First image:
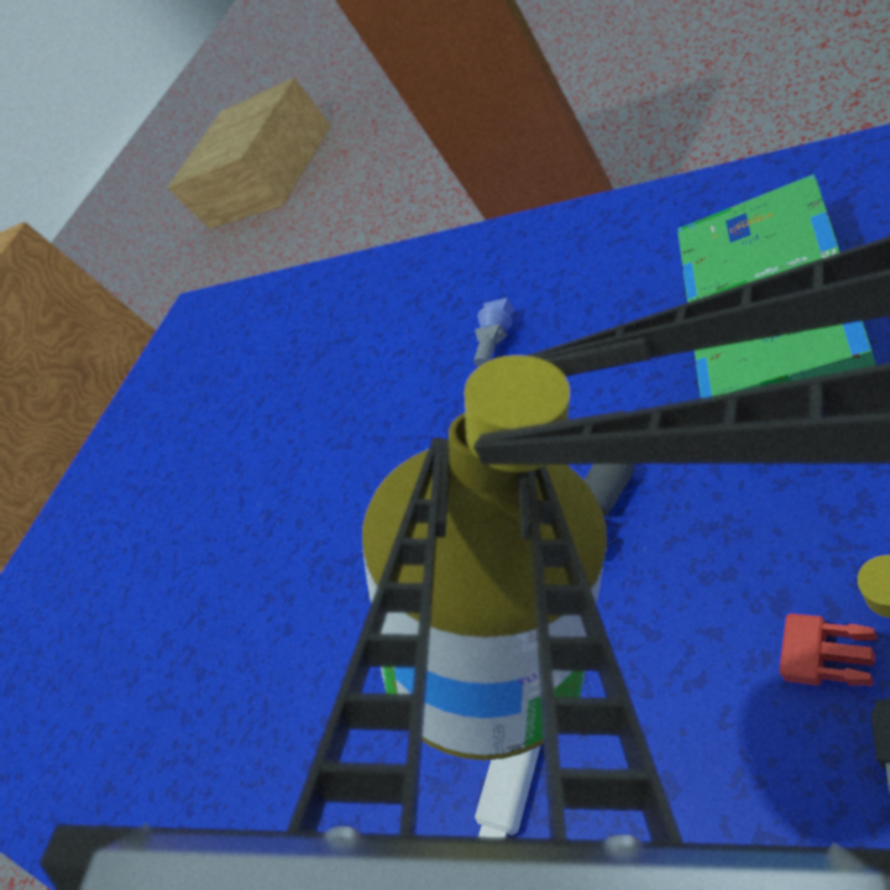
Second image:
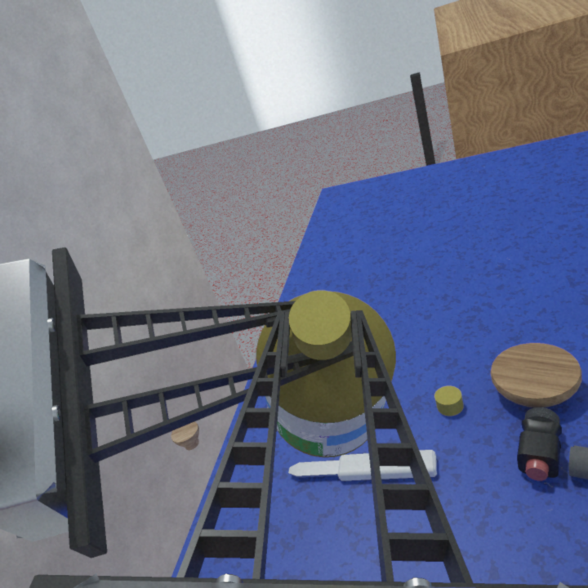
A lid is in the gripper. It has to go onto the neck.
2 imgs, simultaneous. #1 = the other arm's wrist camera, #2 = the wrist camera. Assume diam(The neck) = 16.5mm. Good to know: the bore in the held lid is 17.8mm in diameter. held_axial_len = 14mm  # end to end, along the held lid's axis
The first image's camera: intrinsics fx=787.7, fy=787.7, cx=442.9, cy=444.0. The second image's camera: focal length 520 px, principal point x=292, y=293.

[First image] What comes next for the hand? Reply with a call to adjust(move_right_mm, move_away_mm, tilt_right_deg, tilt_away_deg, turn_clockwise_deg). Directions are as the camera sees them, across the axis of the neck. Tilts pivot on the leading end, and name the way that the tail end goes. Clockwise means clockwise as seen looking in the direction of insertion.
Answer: adjust(-7.3, 3.4, 1, 5, 0)
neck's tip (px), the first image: x=484, y=430
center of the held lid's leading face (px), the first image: x=516, y=434
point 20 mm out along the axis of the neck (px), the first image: x=484, y=361
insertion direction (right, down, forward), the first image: [0.03, 0.73, 0.68]
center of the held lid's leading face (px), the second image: x=322, y=333
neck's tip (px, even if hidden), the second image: x=325, y=317
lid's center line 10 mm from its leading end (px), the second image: x=320, y=321
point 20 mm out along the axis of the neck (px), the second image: x=326, y=291
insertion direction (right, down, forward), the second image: [0.05, 0.51, 0.86]
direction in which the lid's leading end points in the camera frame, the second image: [0.14, 0.50, 0.85]
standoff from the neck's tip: 2.1 mm
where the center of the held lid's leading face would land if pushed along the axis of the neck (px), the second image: x=322, y=335
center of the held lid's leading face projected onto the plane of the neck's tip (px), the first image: x=516, y=441
